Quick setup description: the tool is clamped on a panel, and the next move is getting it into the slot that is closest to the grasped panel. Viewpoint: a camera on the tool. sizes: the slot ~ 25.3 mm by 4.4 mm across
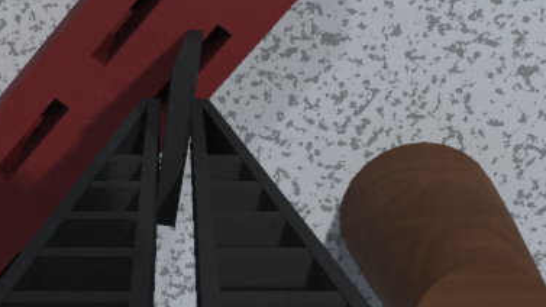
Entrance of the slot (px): [190, 68]
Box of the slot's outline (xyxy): [150, 23, 232, 112]
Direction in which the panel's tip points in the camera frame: [0.05, -0.12, 0.99]
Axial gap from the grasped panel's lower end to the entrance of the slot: 3.0 mm
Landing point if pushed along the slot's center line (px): [189, 76]
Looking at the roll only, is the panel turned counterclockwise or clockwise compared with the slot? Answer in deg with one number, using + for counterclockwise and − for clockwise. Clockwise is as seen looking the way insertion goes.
33
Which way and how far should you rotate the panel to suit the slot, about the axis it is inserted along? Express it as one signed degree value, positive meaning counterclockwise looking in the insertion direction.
-33°
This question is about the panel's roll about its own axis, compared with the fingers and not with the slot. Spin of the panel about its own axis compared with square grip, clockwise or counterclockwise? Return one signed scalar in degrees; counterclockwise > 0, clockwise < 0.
-7
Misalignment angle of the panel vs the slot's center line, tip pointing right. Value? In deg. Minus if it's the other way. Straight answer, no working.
2
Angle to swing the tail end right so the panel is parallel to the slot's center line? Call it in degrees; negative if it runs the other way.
2
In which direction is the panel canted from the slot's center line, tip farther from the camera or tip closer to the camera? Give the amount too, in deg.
10° farther
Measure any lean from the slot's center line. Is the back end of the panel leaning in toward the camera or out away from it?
toward
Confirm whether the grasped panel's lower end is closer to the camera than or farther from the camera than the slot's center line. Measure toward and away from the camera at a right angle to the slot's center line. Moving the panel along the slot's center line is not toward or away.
Farther
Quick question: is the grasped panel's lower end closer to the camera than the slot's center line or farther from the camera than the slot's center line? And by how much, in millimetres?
2.0 mm farther
